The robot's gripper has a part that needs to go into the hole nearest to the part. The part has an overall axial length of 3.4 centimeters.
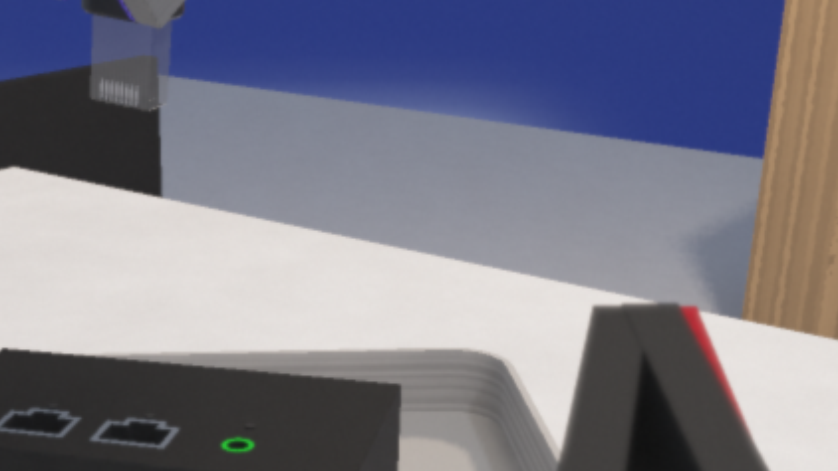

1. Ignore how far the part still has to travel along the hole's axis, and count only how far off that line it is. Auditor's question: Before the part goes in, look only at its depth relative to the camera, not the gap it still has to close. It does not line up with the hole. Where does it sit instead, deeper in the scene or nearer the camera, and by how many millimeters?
Deeper in the scene, 4.4 mm

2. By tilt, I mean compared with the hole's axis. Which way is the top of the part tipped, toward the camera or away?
toward

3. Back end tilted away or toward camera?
toward

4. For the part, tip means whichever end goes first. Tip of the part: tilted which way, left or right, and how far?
5° to the left

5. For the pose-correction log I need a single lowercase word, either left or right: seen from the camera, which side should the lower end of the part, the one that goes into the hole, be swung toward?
right

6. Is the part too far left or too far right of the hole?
right
